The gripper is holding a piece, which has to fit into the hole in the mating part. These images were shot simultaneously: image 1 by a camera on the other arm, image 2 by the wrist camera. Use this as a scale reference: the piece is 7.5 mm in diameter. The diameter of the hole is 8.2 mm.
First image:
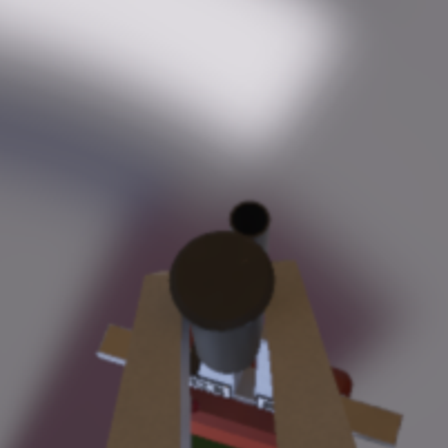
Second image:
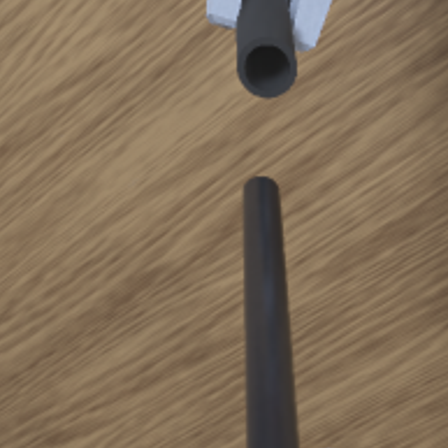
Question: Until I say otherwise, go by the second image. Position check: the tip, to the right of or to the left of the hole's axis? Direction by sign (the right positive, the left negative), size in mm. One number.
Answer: -2.8
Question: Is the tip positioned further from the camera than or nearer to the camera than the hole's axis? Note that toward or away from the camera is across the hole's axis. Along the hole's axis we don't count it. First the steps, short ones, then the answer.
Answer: The second image: tip at [261, 193], hole at [267, 68]
The first image: tip at [249, 219], hole at [228, 342]
Let g be the gap along the axis, d the offset away from the second image's camera, and s the offset to the right in the second image
s ≈ -2.8 mm
In the second image it looks 22.4 mm out along the axis: 0.37 g + 0.93 d + 0.02 s = 22.4
In the first image it looks -21.7 mm out along the axis: 0.25 g - 0.9 d + 0.35 s = -21.7
Solving: g = 1.7 mm, d = 23.5 mm
Final answer: further
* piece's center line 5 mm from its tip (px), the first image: [249, 229]
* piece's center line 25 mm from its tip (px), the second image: [264, 265]
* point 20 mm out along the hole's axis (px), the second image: [271, 118]
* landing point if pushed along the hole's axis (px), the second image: [261, 189]
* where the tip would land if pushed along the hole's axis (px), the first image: [249, 215]
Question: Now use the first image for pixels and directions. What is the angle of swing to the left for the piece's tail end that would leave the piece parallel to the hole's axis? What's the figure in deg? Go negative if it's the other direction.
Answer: 0
